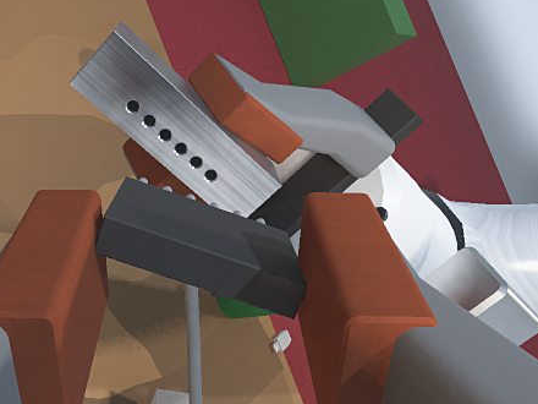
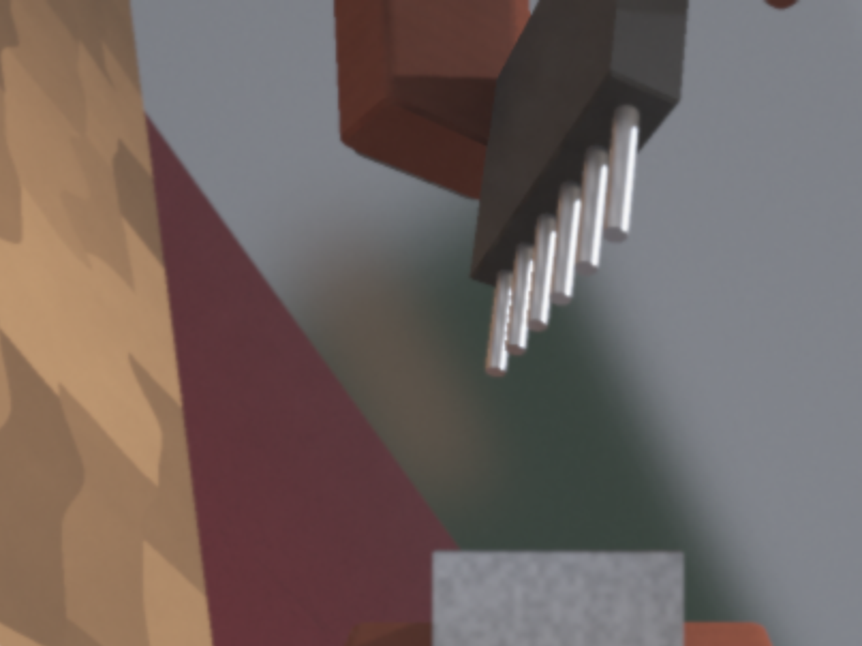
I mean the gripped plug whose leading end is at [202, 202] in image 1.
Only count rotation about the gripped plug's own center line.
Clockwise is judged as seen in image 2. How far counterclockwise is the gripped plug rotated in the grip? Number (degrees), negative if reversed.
19
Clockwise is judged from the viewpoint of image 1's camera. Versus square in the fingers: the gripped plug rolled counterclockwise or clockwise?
clockwise
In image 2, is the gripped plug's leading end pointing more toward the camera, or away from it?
toward
